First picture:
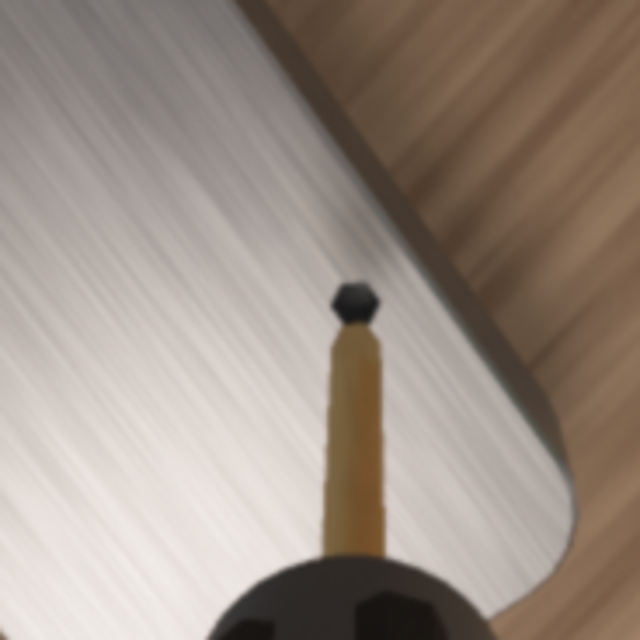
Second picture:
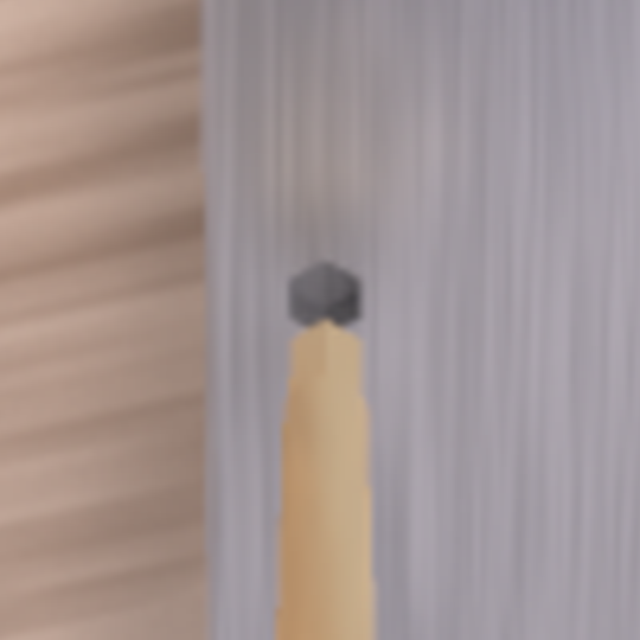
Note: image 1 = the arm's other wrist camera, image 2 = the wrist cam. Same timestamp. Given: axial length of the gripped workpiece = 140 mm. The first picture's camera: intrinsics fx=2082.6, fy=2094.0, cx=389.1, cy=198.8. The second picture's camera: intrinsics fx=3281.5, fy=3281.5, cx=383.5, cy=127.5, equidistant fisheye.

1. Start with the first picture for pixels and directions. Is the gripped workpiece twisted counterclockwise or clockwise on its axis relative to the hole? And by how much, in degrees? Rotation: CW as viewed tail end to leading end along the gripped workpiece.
0 deg
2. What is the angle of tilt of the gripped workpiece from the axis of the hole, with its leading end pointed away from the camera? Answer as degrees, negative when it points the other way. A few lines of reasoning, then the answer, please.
If it were straight, the gripped workpiece would be seen about 20° from end-on
It's seen about 19° from end-on
Its tail end leans 20 - 19 = 1° closer to the camera, so its leading end points farther from the camera
Answer: +1
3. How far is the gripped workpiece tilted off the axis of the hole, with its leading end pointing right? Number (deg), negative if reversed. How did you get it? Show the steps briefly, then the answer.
Leading end at (356, 344)
50 mm back along its center line: (353, 574)
If it were straight, that would be at (356, 575)
The difference has a component of 2.6 px left
At about 13.71 px/mm, that's 2.6 / 13.71 = 0.2 mm
Its tail end leans asin(0.2 / 50) = 0° that way
Answer: 0
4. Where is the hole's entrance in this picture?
(355, 304)
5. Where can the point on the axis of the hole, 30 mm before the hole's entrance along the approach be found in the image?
(355, 413)
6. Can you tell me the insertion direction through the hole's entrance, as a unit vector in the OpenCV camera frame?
[-0.02, -0.27, 0.96]
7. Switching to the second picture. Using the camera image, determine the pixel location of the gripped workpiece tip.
(325, 356)
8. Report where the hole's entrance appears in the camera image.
(325, 298)
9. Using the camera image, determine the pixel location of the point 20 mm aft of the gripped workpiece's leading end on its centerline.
(325, 477)
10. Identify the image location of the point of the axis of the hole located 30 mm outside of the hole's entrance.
(324, 468)
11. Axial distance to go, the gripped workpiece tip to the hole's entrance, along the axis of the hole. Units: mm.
11.6 mm
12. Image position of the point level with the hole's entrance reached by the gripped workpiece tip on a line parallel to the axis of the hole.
(325, 296)
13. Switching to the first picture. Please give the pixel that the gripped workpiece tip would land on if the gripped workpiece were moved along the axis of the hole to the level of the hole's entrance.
(356, 305)
